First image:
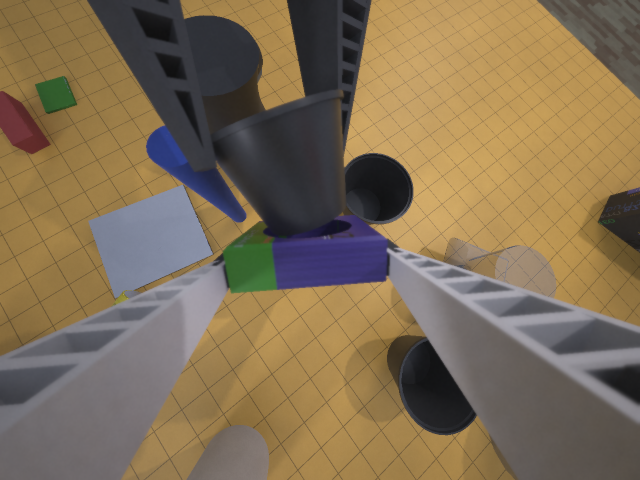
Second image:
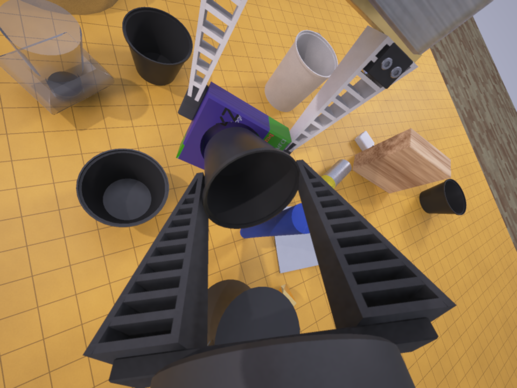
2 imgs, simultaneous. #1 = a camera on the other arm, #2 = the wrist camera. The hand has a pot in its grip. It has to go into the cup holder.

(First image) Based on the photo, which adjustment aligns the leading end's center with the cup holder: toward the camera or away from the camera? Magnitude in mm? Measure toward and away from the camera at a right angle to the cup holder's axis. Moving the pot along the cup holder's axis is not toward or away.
away, 2 mm

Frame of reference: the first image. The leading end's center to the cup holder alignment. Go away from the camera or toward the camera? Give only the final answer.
away

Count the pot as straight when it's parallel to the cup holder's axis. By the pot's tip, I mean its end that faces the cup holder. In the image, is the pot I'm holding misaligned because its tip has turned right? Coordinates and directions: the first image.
Yes

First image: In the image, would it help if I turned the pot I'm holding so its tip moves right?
No

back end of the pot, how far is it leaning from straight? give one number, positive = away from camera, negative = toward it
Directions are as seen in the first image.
-11°

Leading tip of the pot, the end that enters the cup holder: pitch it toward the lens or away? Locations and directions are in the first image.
Toward the lens

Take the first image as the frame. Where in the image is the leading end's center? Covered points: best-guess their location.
(307, 214)

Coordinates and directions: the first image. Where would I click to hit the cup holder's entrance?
(307, 226)

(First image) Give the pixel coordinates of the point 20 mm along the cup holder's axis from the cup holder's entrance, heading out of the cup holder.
(304, 184)

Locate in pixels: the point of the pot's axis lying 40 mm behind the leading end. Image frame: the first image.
(272, 122)

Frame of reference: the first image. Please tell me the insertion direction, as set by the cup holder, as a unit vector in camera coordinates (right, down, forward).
[0.06, 0.96, 0.27]

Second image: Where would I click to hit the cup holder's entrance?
(232, 150)

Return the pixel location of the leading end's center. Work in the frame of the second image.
(232, 153)

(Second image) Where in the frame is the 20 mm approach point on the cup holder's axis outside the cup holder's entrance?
(230, 169)

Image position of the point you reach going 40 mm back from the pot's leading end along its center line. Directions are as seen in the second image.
(254, 193)

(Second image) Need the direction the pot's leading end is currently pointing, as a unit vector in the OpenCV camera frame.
[-0.36, -0.66, 0.66]

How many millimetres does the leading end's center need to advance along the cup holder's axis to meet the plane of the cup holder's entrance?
6 mm

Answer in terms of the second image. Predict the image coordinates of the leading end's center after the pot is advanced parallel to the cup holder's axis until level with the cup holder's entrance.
(232, 147)

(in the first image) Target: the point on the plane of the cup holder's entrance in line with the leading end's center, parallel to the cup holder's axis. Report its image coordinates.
(308, 227)
